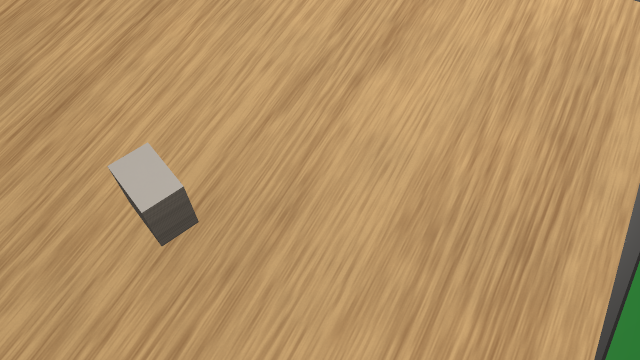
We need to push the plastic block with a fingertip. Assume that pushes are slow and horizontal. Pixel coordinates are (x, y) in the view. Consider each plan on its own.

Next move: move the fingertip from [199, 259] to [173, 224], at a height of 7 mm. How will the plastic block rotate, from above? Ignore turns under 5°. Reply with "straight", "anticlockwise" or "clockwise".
straight

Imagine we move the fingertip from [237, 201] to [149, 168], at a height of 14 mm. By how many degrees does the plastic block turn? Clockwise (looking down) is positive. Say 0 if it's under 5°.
-22

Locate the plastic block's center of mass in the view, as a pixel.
[154, 195]

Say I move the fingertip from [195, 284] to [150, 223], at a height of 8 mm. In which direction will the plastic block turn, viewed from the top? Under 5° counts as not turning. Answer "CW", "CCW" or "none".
CW

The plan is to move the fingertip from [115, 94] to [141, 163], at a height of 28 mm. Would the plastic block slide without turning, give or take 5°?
Yes.

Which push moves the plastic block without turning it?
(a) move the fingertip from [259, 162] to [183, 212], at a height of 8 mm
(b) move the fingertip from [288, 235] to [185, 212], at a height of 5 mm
(b)
